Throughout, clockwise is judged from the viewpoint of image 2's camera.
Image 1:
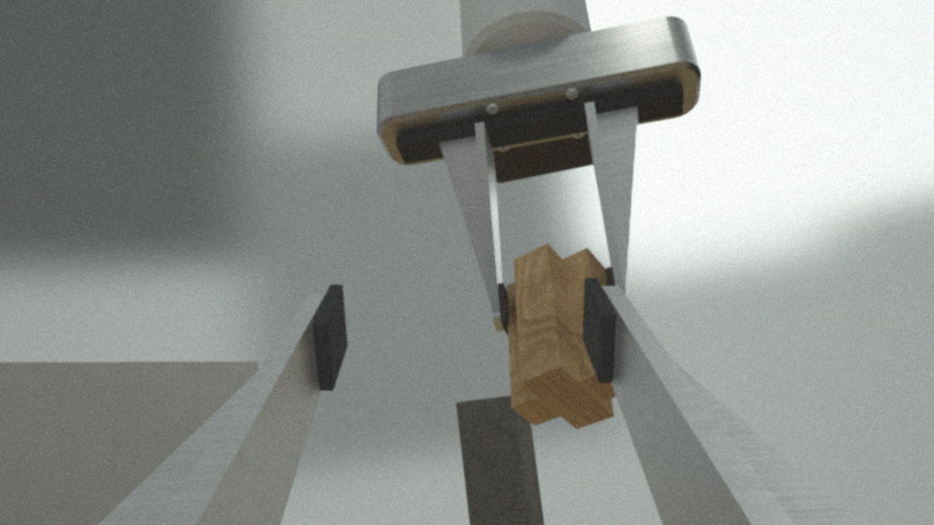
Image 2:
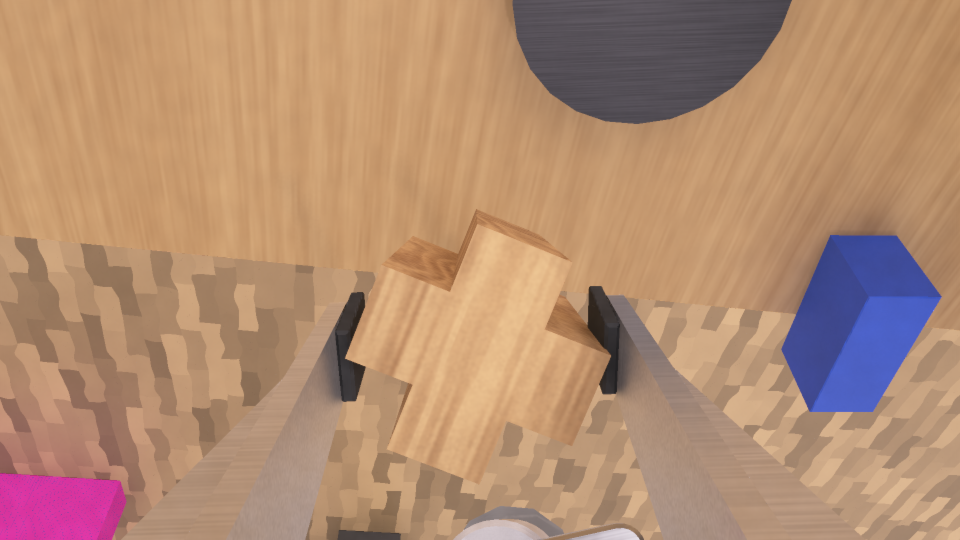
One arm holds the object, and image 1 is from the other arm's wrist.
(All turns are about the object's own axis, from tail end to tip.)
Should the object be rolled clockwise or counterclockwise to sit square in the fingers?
counterclockwise
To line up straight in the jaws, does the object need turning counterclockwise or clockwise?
counterclockwise
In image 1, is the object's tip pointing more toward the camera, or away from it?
toward
